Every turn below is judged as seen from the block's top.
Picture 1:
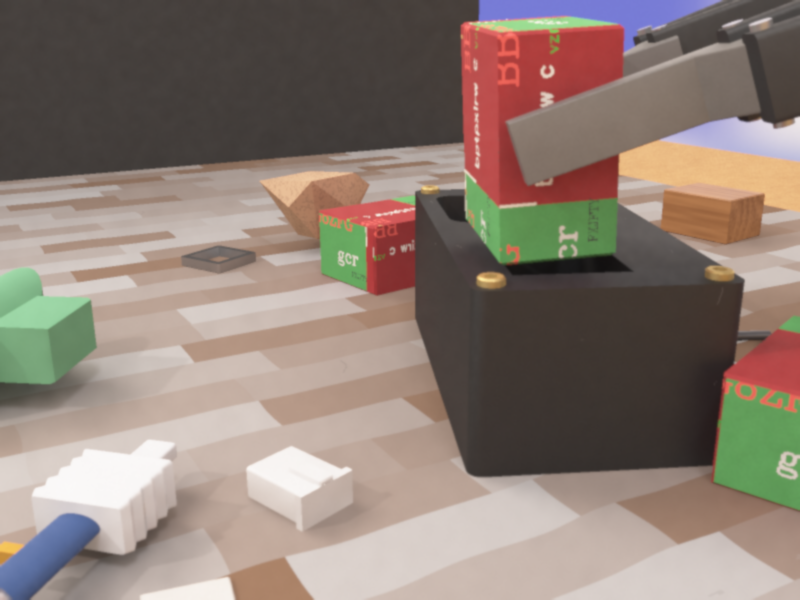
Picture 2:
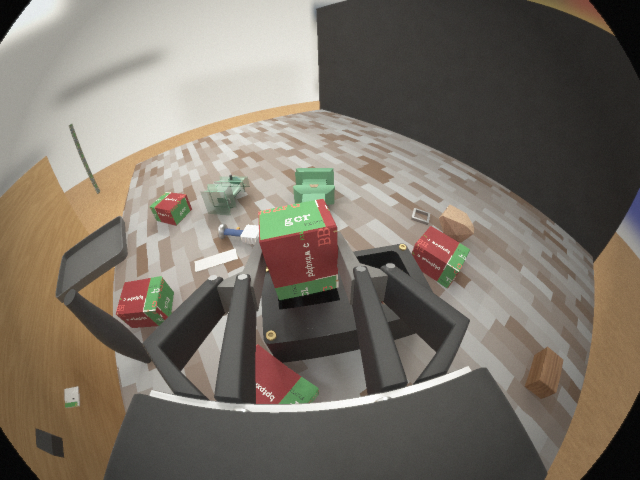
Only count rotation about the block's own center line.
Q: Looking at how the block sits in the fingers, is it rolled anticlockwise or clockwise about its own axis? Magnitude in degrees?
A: Anticlockwise, 7°
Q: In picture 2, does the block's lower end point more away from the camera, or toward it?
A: Away
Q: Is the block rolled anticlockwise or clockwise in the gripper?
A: Anticlockwise
